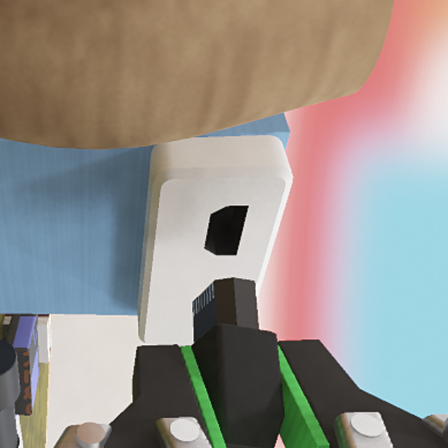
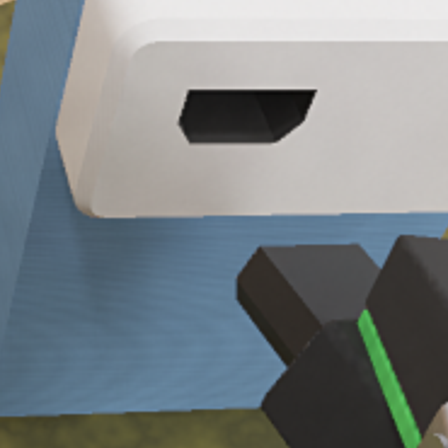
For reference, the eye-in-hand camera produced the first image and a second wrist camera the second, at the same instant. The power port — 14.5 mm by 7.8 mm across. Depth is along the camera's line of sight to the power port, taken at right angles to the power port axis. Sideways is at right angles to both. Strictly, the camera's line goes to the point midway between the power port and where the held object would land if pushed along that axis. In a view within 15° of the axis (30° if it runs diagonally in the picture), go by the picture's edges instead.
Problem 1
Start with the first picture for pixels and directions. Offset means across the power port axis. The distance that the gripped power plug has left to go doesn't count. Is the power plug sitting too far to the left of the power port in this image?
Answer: Yes
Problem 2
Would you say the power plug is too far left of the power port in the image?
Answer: Yes
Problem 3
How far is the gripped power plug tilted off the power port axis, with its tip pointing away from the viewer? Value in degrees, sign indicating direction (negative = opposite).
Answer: -16
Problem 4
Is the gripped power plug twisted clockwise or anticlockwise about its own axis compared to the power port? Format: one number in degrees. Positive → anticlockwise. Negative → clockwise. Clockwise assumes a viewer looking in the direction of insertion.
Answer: -17
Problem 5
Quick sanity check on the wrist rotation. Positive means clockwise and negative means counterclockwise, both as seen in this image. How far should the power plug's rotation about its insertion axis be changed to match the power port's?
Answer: -17°
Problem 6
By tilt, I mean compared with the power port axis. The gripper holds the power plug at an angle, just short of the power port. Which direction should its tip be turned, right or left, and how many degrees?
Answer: Left, 5 degrees
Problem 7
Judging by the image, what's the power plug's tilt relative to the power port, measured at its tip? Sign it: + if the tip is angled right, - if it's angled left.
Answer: 5°
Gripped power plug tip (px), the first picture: [219, 293]
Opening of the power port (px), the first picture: [224, 231]
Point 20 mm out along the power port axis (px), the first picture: [235, 293]
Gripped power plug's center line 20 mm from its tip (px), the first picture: [225, 383]
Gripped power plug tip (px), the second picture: [288, 269]
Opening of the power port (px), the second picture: [243, 117]
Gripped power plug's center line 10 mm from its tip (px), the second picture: [346, 342]
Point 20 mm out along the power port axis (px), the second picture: [299, 249]
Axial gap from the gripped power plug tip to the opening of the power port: 19.8 mm
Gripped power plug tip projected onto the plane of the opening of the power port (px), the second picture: [235, 138]
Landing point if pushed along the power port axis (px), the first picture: [210, 231]
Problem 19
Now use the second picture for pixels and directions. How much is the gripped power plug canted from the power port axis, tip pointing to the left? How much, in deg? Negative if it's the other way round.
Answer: +14
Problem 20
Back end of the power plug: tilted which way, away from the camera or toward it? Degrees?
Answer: Away from the camera, 9°
